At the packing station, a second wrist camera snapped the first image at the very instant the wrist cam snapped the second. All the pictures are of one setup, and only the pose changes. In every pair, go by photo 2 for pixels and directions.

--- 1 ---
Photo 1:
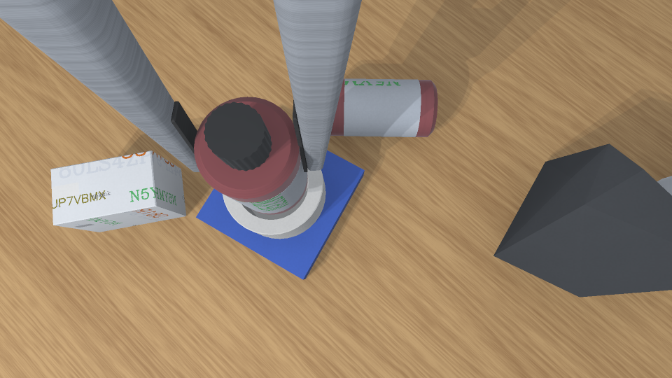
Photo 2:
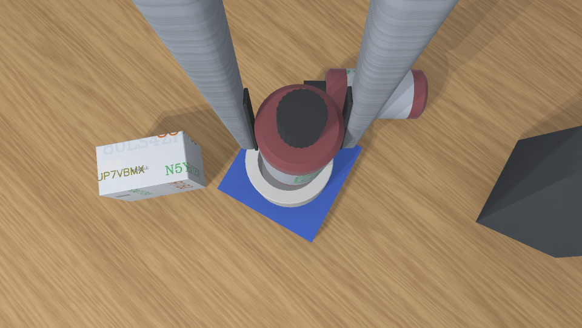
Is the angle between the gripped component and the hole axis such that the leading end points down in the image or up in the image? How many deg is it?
Up, 3.0°

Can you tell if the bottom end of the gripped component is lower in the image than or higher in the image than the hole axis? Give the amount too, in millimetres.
Lower, 1.3 mm
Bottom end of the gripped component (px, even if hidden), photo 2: [294, 156]
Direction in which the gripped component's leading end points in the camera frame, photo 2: [-0.02, 0.15, 0.99]

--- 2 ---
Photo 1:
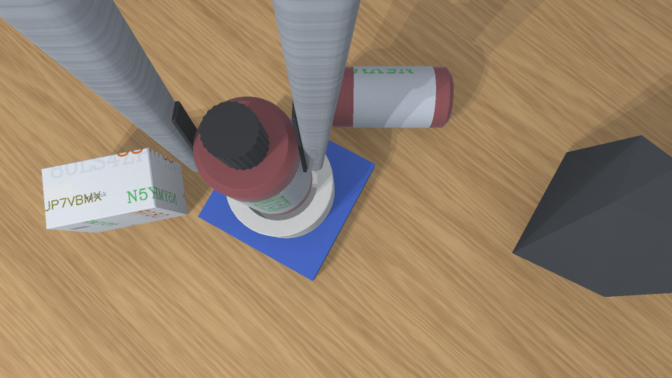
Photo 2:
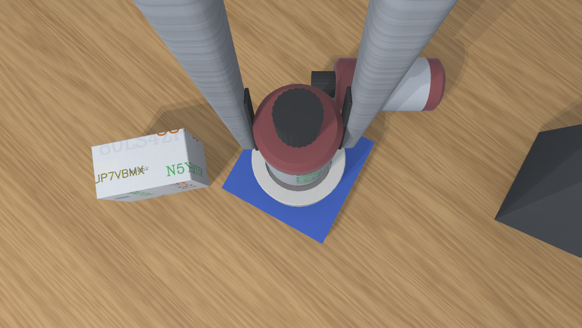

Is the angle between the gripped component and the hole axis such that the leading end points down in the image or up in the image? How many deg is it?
0.0°

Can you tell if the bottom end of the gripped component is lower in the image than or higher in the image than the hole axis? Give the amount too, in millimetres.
0.0 mm
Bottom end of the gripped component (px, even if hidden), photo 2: [298, 156]
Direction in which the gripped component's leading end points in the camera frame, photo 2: [0.02, 0.15, 0.99]

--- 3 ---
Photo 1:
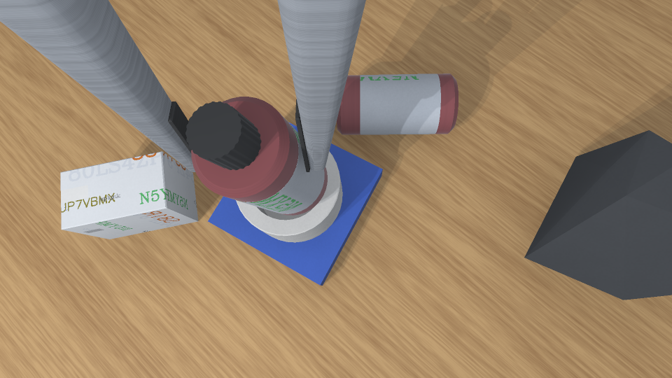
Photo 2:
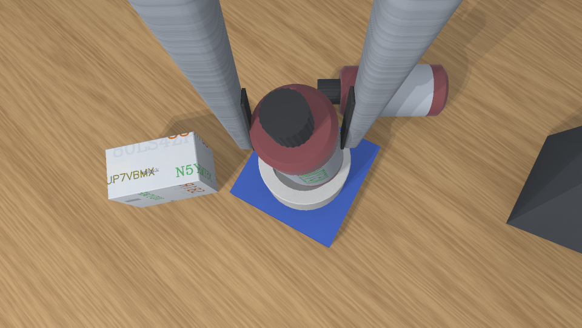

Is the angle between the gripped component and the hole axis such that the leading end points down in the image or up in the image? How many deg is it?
Up, 5.0°

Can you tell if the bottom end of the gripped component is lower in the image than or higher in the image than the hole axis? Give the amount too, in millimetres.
Lower, 0.8 mm
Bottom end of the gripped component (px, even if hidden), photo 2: [312, 156]
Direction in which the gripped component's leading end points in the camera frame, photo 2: [0.18, 0.15, 0.97]

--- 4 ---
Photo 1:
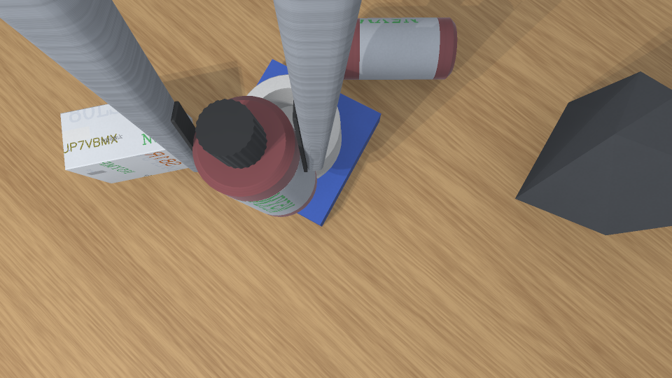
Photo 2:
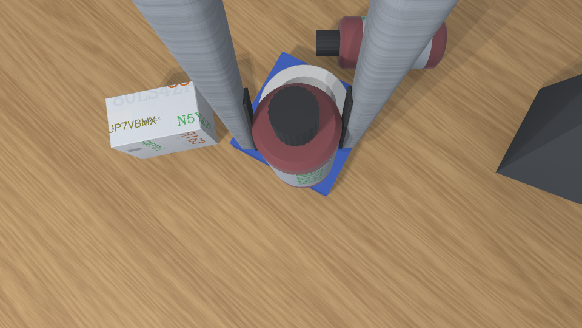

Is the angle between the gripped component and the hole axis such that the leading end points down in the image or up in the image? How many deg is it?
Down, 0.8°

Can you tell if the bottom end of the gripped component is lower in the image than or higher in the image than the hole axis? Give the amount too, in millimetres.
Lower, 24.6 mm
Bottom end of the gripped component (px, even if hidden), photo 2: [302, 158]
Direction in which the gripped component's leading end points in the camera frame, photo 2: [0.07, 0.17, 0.98]

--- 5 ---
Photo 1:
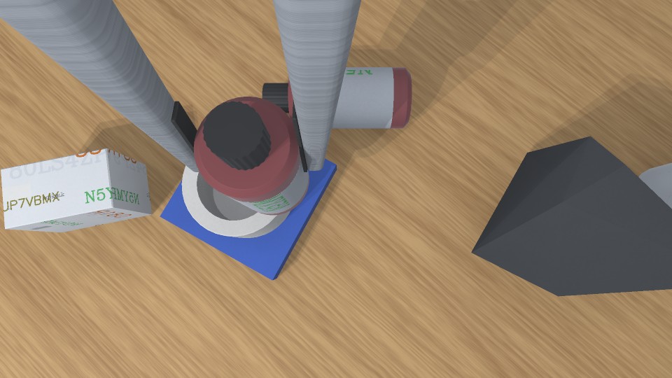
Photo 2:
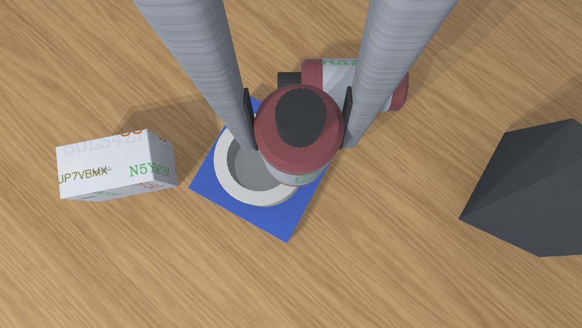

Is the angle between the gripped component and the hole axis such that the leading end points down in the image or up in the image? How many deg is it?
Down, 0.2°
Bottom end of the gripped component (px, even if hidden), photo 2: [295, 156]
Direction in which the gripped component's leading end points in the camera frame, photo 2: [-0.01, 0.15, 0.99]

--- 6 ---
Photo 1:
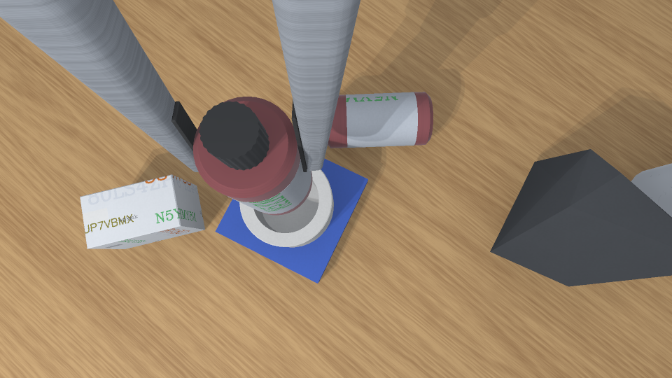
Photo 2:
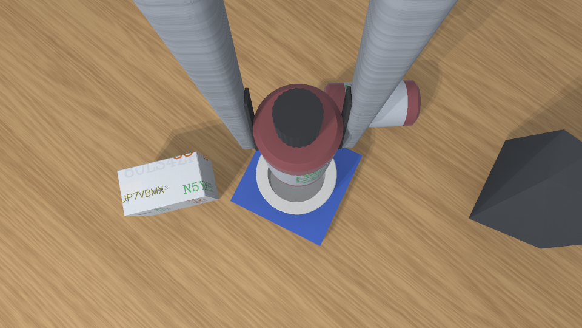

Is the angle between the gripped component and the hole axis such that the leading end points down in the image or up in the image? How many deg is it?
0.0°

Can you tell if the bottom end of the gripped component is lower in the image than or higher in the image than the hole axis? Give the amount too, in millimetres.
Higher, 3.6 mm
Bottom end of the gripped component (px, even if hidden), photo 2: [298, 156]
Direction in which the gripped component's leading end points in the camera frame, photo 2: [0.02, 0.15, 0.99]
